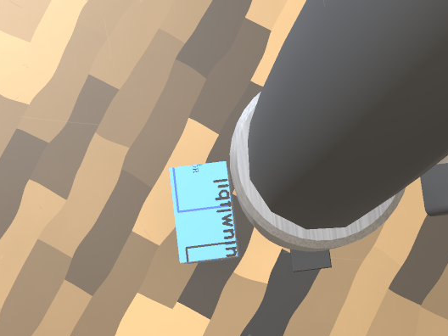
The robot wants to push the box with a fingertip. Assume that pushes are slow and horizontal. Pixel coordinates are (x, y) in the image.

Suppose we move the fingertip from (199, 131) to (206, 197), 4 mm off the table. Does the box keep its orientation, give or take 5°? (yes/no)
yes
